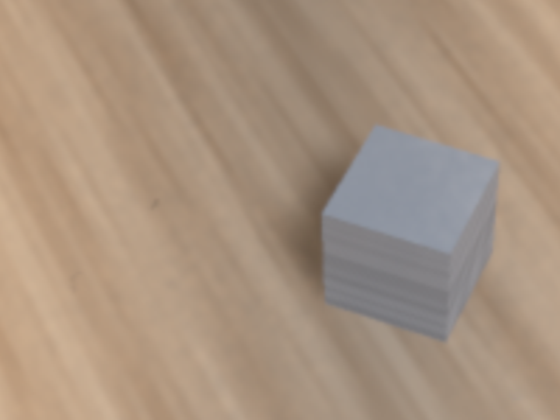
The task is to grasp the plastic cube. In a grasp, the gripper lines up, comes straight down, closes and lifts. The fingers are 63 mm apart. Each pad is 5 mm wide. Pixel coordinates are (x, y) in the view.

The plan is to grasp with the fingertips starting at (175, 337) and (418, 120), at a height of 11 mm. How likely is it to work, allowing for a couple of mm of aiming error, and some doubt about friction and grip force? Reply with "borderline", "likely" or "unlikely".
unlikely
